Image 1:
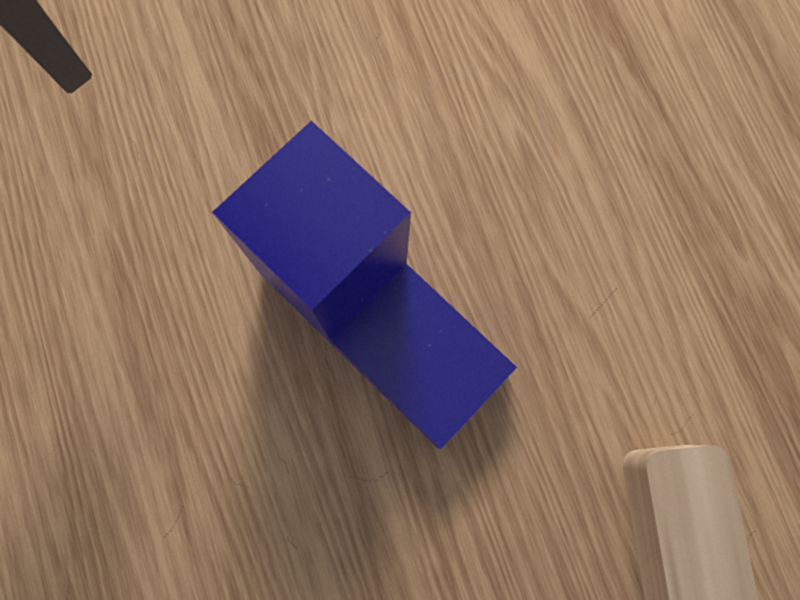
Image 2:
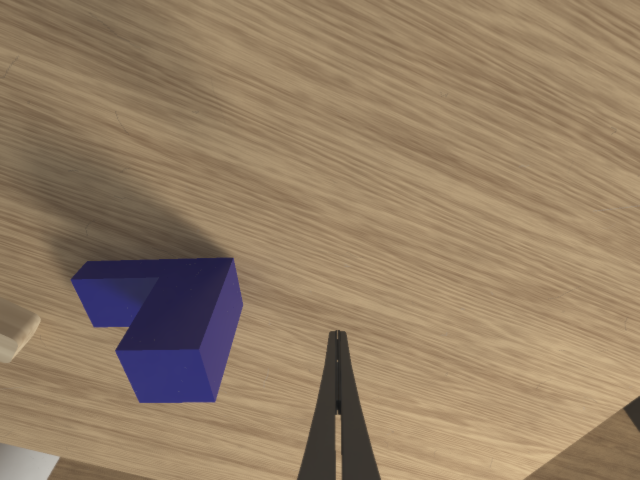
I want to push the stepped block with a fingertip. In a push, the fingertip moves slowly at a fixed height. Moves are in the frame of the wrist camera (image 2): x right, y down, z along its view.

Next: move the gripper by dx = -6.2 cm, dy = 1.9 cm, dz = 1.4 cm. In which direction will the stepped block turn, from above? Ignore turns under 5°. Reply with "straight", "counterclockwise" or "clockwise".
clockwise
